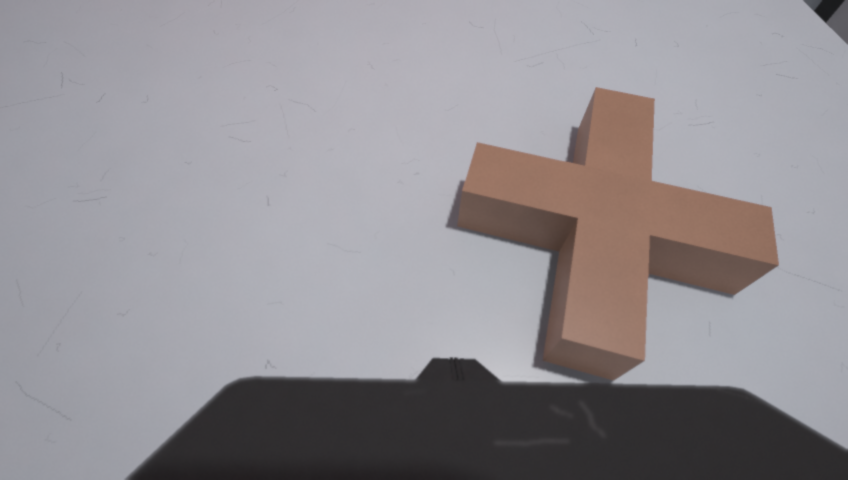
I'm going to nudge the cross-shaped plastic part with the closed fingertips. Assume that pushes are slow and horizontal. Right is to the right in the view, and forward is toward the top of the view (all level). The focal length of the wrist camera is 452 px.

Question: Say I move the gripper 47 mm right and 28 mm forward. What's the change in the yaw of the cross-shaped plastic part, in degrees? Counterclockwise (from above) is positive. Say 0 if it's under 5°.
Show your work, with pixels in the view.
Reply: The push goes from (453, 366) to (590, 283).
In the view, it goes mostly right.
The center of mass is at (603, 217).
The push's line passes below the center of mass.
Pushing right, below the center of mass, turns it counterclockwise.
Answer: 20
